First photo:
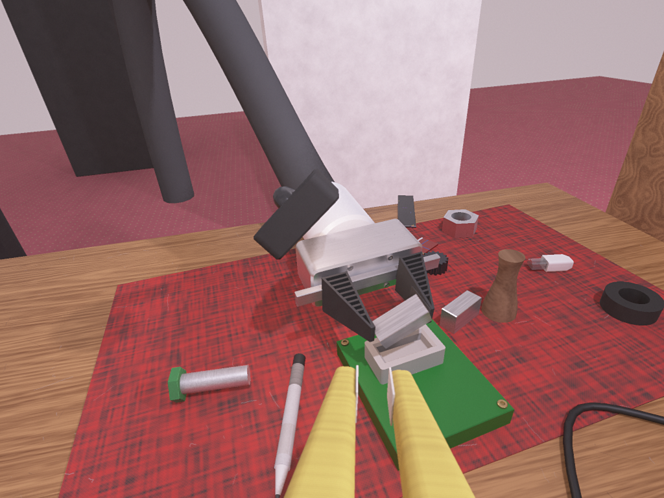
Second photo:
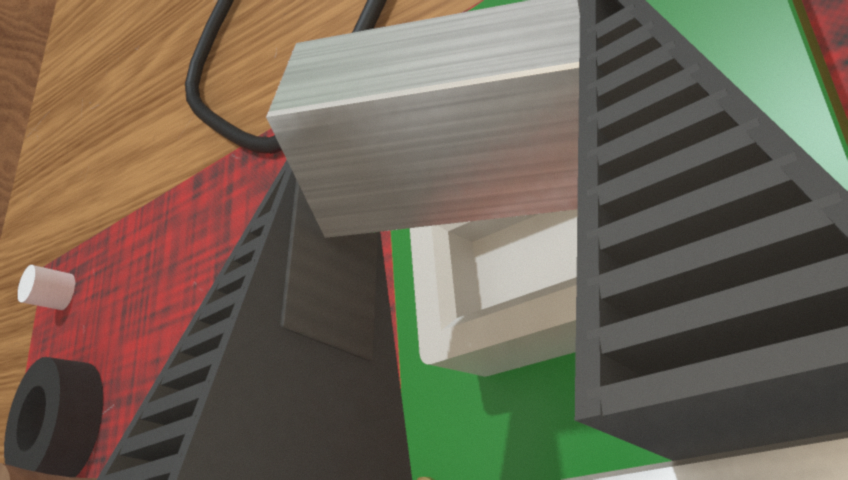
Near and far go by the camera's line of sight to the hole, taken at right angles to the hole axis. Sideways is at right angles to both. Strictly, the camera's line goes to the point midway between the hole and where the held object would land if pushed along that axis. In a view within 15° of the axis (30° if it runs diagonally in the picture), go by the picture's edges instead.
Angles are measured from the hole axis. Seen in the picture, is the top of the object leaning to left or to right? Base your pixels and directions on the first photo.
left
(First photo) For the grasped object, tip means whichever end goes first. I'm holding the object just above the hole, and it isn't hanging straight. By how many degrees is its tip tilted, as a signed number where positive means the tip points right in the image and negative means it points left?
10.4°
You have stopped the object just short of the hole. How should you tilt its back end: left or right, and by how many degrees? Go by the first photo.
Right, 10.4°
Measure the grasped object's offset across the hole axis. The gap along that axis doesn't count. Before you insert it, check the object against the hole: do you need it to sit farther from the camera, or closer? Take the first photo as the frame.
Farther
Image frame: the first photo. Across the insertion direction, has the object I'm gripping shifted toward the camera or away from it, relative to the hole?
It has shifted toward the camera.
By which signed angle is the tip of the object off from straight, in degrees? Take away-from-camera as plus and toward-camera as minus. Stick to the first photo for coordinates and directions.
+33.2°
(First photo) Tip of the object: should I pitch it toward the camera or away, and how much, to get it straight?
Toward, 33.2°
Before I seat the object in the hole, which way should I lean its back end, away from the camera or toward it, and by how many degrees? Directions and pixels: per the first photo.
Away from the camera, by 33.2 degrees.
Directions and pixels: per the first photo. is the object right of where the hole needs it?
no
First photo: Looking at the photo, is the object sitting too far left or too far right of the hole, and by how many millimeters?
Too far left, 2 mm
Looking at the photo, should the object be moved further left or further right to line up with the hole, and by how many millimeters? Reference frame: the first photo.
Further right, 2 mm
